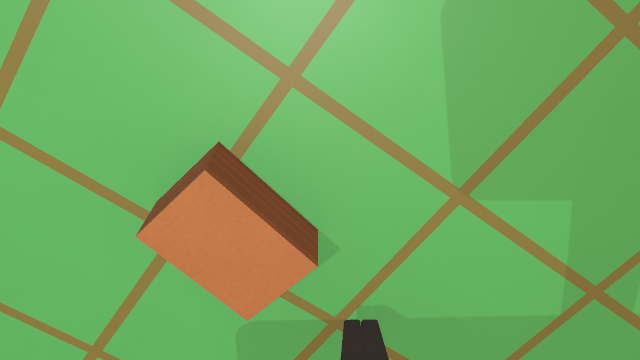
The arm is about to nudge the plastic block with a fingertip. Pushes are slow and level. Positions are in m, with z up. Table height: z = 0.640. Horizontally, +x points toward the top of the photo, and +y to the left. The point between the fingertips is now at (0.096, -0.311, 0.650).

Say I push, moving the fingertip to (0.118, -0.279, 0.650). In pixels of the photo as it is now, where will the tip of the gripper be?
(223, 271)

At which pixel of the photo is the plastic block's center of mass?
(233, 232)

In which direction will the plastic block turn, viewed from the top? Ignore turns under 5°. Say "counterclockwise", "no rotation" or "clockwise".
clockwise
